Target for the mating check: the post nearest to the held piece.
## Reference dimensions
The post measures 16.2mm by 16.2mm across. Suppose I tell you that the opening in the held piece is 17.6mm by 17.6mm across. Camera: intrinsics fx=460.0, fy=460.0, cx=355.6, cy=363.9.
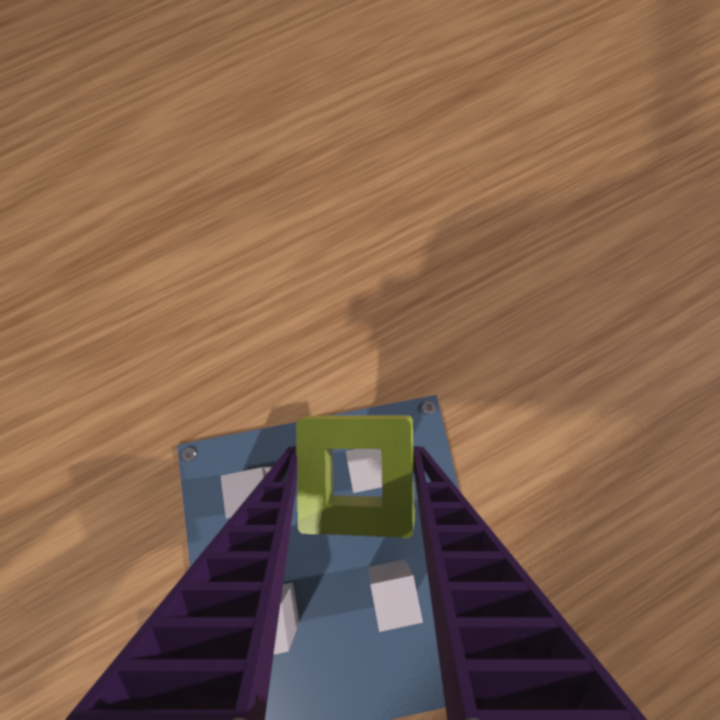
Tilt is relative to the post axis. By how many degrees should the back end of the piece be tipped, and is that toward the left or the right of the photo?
10°, toward the right.
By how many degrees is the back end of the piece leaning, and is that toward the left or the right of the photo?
10°, toward the left.
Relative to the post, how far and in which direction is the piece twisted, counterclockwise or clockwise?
It's twisted 11° clockwise.
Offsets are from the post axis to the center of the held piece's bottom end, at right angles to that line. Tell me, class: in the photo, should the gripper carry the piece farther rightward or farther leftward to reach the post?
It should carry it farther rightward.
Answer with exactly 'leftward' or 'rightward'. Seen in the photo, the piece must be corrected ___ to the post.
rightward
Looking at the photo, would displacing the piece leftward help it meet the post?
No
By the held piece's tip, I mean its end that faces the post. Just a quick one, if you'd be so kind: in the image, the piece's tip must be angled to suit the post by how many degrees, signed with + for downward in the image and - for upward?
+12°
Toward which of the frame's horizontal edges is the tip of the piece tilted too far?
Toward the top edge
